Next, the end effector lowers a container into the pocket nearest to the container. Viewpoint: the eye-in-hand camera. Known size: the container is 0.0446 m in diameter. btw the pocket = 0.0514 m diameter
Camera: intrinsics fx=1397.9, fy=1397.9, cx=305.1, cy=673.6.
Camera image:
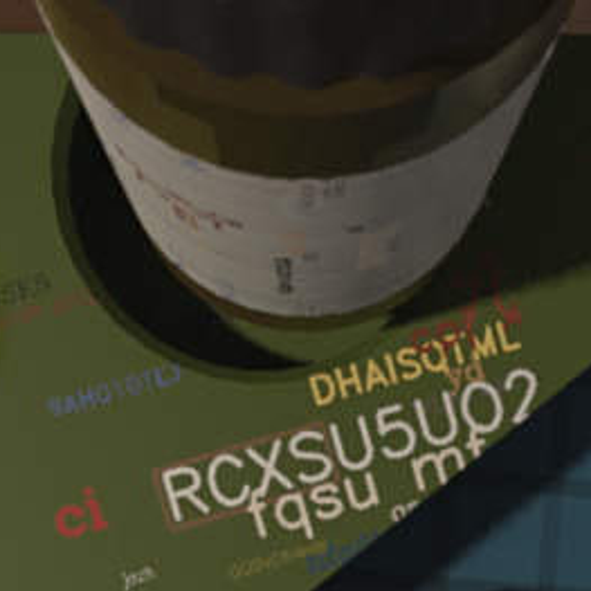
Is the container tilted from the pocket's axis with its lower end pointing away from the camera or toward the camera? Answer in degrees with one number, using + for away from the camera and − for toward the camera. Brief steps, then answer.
Lower end at [305, 154]
30 mm back along its center line: [305, 69]
If it were straight, that would be at [324, 65]
The difference has a component of 7.2 px toward the camera
At about 9.8 px/mm, that's 7.2 / 9.8 = 0.7 mm
Its upper end leans asin(0.7 / 30) = 1° that way, so its lower end points away from the camera
=> 1
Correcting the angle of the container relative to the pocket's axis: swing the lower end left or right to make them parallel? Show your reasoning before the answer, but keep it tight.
Lower end at [305, 154]
30 mm back along its center line: [305, 69]
If it were straight, that would be at [324, 65]
The difference has a component of 17.9 px left
At about 9.63 px/mm, that's 17.9 / 9.63 = 1.9 mm
Its upper end leans asin(1.9 / 30) = 4° that way, so its lower end points right
=> Left
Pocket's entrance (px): [260, 173]
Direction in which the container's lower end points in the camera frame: [0.00, -0.07, 1.00]
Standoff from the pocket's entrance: 10.9 mm
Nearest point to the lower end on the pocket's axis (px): [263, 147]
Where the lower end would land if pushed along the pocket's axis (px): [300, 180]
